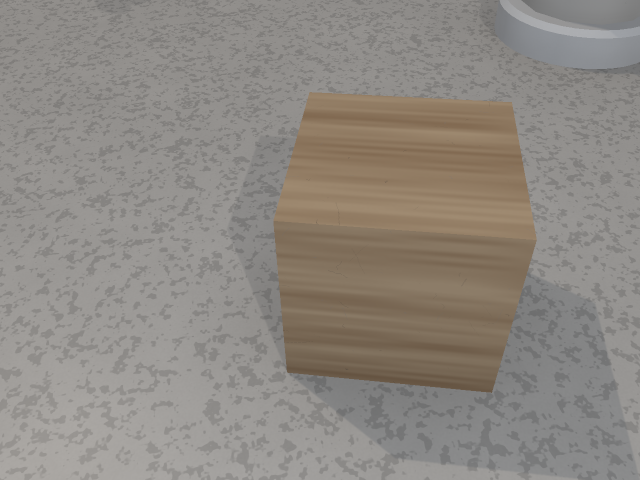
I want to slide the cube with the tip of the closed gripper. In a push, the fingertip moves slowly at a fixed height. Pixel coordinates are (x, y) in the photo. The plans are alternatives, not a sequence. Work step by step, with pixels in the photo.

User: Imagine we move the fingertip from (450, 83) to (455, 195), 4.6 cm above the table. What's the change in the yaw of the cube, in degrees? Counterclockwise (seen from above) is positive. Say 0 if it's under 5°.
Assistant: Center of mass: (398, 238)
Looking along the push, its line passes 1.5 cm left of the center of mass.
Pushing on the left turns it clockwise.
Answer: -31

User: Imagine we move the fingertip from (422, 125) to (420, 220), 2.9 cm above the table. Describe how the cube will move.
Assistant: Center of mass: (398, 238)
Looking along the push, its line passes 0.7 cm left of the center of mass.
Pushing on the left turns it clockwise.
Answer: It slides, and turns clockwise by about 20° (seen from above).

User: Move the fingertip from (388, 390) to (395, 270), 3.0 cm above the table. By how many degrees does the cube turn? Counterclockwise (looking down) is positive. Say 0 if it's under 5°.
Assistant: Center of mass: (398, 238)
The line of the push goes through the center of mass.
That leaves almost no lever to turn it.
Answer: 0

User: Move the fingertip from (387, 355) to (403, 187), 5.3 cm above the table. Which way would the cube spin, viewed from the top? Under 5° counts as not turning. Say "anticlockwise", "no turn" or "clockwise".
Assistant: Center of mass: (398, 238)
The line of the push goes through the center of mass.
That leaves almost no lever to turn it.
Answer: no turn
